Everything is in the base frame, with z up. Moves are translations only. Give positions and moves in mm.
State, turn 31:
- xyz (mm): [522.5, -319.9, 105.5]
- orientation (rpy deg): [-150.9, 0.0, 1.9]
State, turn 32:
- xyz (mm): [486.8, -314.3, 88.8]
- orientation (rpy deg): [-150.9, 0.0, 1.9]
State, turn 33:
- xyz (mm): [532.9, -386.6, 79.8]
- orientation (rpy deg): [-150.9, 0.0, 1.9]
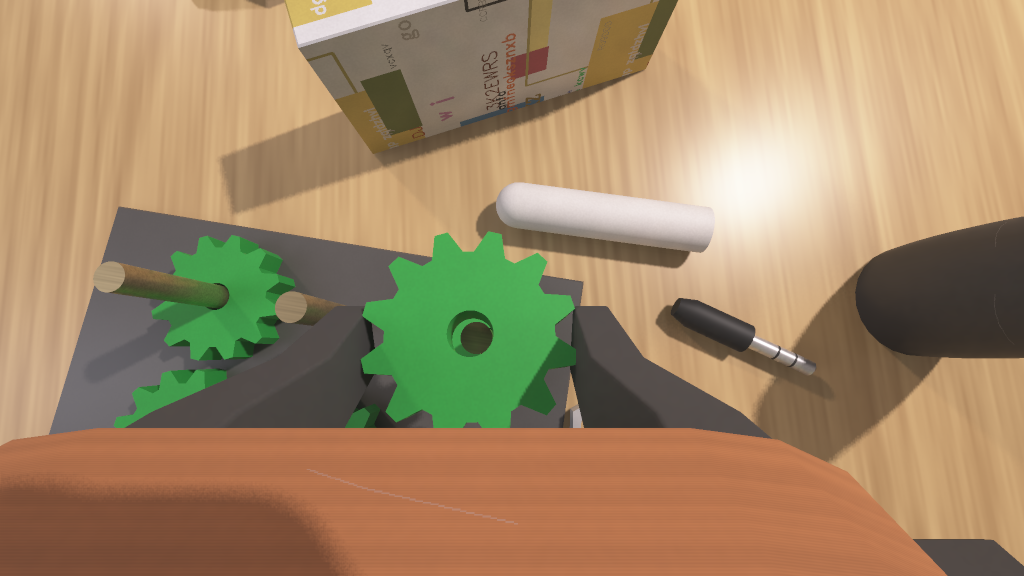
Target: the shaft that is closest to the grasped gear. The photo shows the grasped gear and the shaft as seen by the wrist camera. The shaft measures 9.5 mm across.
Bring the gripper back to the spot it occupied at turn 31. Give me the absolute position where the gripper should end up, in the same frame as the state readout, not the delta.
[522.5, -319.9, 105.5]
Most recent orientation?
[-150.9, 0.0, 1.9]
